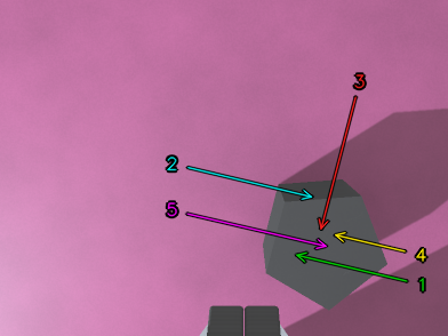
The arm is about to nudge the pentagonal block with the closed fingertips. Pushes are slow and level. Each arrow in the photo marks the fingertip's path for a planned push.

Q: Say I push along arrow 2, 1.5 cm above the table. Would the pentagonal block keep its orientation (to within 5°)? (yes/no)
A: no
